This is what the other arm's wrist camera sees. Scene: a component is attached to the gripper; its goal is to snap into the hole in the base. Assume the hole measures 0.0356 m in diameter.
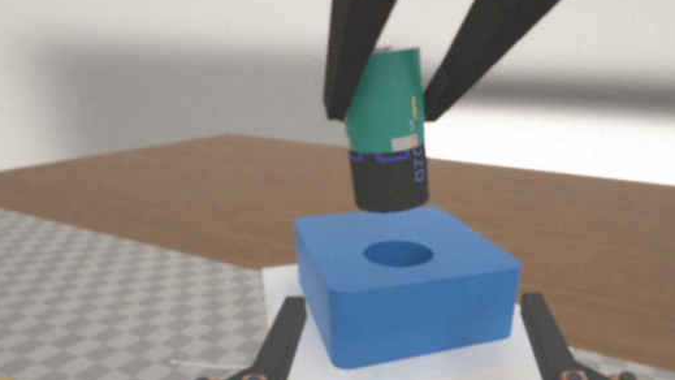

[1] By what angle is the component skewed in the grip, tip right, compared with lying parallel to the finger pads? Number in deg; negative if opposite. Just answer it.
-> 9.9
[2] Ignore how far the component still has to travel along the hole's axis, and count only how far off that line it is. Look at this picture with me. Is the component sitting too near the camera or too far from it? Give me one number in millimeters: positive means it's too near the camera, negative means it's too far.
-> +15.7 mm
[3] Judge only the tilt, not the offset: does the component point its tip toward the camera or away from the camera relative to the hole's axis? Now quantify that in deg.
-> Away, 3.9°
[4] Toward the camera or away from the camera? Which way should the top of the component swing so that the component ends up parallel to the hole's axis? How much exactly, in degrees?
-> Away, 3.9°
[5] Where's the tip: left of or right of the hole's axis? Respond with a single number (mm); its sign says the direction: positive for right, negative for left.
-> -3.4
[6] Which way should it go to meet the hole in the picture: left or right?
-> Right
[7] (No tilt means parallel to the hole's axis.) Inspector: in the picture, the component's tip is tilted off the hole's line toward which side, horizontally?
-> Right
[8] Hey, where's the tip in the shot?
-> (392, 200)
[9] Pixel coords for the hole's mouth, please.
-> (398, 253)
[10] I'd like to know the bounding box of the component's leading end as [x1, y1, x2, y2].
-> [355, 188, 429, 213]
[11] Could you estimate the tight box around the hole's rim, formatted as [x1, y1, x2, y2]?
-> [363, 240, 433, 267]
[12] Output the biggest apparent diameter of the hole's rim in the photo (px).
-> 71 px
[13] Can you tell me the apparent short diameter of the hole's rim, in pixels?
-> 27 px
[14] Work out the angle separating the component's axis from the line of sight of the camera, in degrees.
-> 70.6°
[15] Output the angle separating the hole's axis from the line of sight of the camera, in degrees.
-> 68.0°
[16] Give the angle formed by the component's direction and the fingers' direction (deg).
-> 46.7°
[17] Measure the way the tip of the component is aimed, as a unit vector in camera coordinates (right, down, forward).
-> [0.08, 0.88, 0.46]
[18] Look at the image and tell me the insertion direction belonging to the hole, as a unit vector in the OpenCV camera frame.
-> [-0.03, 0.91, 0.40]
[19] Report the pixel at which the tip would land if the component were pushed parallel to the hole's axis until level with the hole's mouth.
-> (391, 265)
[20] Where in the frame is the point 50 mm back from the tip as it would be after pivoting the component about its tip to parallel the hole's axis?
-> (394, 79)
